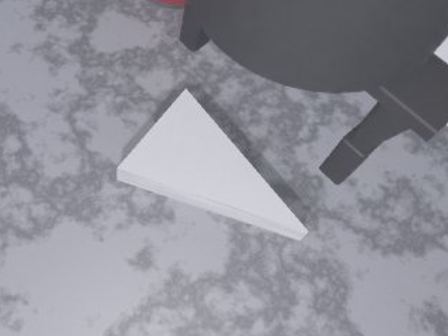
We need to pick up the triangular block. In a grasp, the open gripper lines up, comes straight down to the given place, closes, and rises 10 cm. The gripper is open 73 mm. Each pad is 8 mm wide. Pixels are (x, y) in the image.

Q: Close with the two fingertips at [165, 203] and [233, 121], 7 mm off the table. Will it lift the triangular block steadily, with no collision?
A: Yes.
